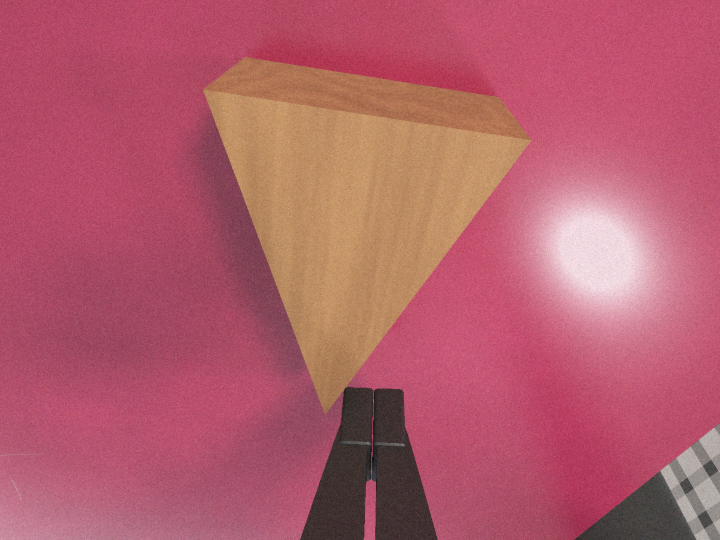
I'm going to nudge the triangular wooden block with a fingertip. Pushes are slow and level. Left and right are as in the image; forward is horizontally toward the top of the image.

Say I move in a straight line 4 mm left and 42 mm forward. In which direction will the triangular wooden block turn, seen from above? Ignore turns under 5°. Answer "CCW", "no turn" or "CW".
CW
